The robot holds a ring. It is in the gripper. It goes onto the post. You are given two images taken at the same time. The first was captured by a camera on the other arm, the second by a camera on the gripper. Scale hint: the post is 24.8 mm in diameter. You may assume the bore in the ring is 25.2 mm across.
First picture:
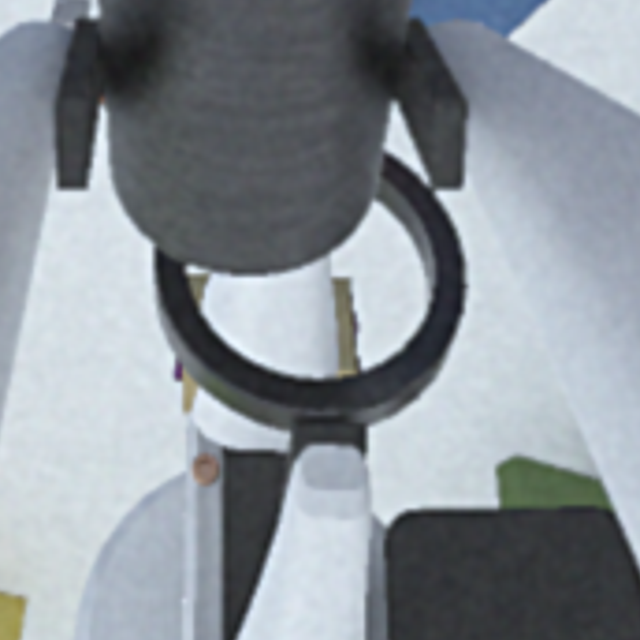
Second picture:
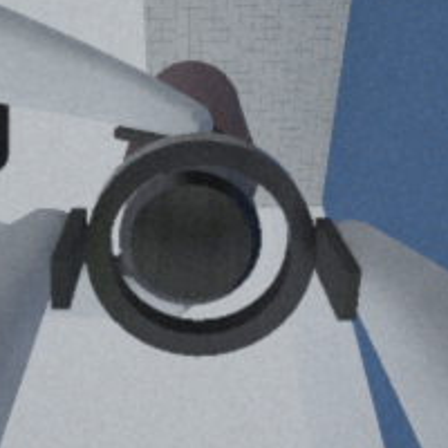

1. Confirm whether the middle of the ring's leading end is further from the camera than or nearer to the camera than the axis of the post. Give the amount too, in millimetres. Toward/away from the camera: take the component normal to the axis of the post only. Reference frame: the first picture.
1.9 mm further
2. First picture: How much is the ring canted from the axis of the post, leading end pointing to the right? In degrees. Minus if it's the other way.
1
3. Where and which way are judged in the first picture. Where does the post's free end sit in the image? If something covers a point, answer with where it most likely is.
(243, 166)
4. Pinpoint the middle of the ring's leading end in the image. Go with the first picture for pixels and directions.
(309, 255)
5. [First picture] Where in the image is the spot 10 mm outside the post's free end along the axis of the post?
(239, 226)
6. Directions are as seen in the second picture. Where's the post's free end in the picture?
(190, 243)
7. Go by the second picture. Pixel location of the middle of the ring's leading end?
(199, 239)
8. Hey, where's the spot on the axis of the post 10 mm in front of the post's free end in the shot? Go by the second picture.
(190, 267)
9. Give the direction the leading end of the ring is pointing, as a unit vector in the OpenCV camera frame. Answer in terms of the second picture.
[-0.01, -0.24, 0.97]
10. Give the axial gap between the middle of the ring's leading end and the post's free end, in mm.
16.7
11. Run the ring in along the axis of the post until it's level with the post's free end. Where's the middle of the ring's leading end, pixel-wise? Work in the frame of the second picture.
(198, 202)
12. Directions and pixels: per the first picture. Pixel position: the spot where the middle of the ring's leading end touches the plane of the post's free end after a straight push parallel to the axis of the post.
(321, 158)
